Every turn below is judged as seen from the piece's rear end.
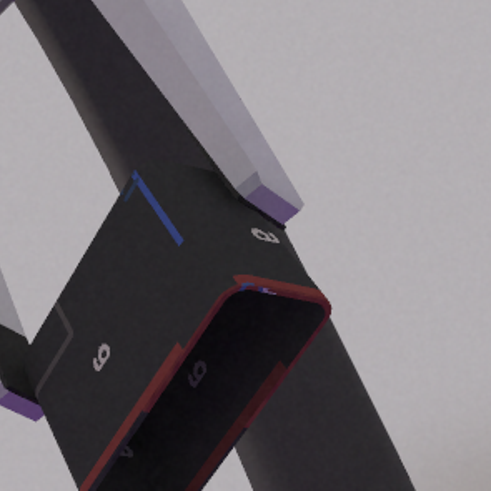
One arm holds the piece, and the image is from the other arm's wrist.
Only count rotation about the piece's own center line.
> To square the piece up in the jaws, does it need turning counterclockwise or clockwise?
counterclockwise

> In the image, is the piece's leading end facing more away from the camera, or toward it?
toward
